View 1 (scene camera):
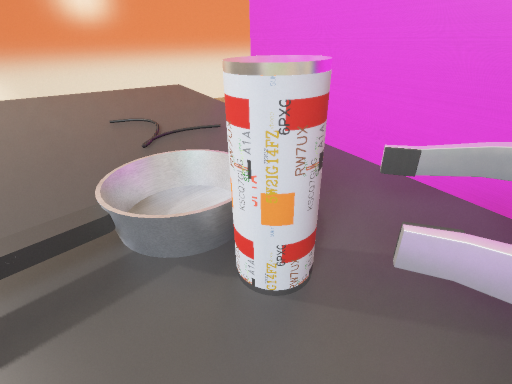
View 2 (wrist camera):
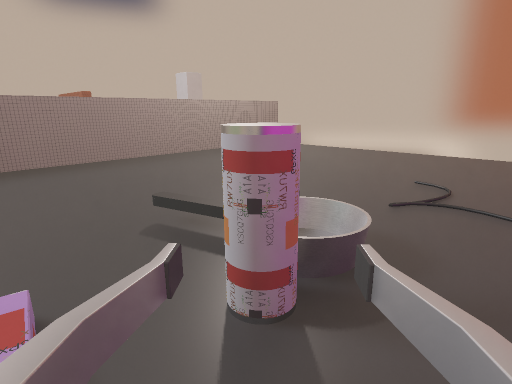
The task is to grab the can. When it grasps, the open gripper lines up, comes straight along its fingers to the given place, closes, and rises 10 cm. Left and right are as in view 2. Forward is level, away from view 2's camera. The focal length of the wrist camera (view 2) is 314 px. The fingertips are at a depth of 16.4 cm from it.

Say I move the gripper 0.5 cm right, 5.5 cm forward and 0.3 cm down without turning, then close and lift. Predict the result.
It's held firmly, and lifts cleanly.
